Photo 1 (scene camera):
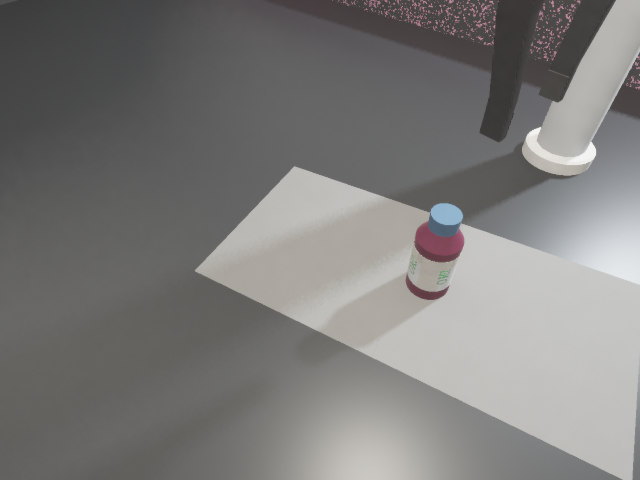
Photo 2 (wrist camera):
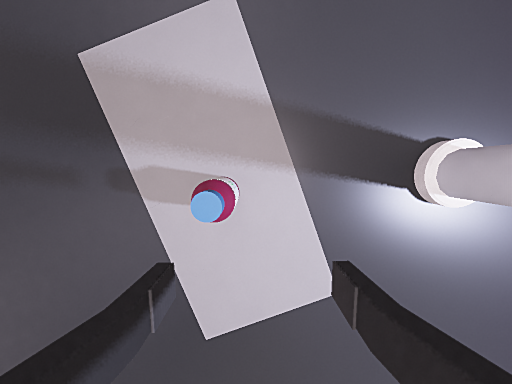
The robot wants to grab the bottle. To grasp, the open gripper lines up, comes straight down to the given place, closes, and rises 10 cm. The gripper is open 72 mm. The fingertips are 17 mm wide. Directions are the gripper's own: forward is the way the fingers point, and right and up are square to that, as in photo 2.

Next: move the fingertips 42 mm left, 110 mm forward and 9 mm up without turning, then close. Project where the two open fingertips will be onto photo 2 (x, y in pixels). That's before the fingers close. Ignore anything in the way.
[174, 210] and [247, 209]

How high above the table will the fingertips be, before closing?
80 mm

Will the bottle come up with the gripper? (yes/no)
yes
